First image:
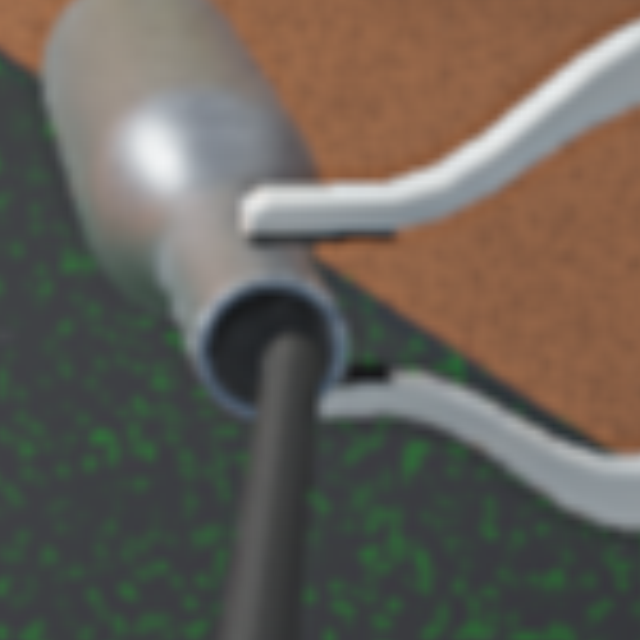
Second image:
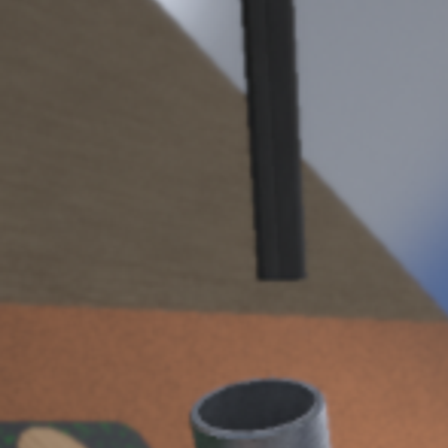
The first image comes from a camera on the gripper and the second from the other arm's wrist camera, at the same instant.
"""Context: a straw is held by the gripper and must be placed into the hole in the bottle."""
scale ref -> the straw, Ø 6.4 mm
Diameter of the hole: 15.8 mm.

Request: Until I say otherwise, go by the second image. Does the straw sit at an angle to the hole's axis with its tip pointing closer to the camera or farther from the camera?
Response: Closer

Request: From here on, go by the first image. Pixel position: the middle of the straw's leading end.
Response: (293, 363)

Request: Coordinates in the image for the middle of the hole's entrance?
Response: (272, 350)

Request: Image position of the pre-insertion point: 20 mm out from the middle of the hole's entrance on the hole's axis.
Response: (303, 418)

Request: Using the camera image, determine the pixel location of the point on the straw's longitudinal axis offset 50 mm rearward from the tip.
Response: (269, 554)

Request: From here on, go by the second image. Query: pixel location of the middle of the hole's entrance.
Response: (257, 404)

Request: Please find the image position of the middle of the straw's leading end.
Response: (282, 279)

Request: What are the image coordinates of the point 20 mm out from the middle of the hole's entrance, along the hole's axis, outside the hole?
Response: (236, 263)

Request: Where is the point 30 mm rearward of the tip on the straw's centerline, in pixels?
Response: (268, 29)

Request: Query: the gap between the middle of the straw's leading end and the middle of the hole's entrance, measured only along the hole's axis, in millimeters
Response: 17.3 mm

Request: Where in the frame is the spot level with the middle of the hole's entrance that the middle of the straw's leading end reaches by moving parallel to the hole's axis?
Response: (297, 399)

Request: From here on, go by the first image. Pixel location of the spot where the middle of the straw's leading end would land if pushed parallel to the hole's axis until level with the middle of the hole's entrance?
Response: (266, 307)
